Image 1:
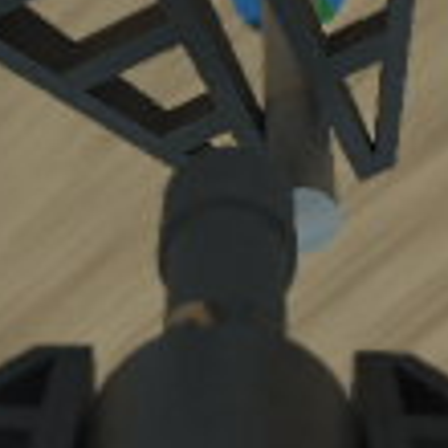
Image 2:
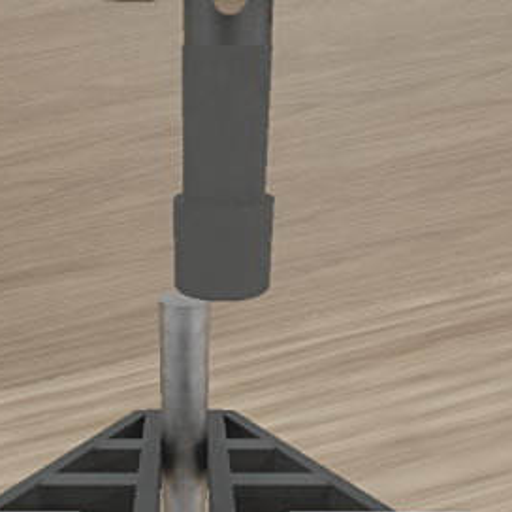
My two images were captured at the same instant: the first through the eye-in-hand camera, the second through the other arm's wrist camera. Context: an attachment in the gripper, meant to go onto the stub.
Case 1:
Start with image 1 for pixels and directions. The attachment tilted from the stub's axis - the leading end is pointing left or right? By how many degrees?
0°

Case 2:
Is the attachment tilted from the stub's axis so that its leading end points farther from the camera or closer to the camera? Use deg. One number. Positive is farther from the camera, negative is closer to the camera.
1

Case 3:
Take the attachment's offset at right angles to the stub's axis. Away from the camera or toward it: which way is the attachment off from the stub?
toward

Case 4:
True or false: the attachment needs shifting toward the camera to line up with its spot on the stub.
False
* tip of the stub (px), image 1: (302, 222)
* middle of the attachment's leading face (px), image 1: (228, 205)
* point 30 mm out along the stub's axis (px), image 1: (315, 427)
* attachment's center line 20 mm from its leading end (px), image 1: (225, 331)
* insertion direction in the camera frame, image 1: [0.02, -0.57, 0.82]
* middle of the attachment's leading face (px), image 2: (221, 287)
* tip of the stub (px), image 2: (184, 298)
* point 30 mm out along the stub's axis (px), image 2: (184, 0)
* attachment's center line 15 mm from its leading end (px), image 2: (225, 140)
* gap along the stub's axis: 3 mm
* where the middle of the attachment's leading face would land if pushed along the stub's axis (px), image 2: (221, 312)
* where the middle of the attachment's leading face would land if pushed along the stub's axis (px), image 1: (228, 189)

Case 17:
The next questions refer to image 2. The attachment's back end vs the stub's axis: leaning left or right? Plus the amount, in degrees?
0°
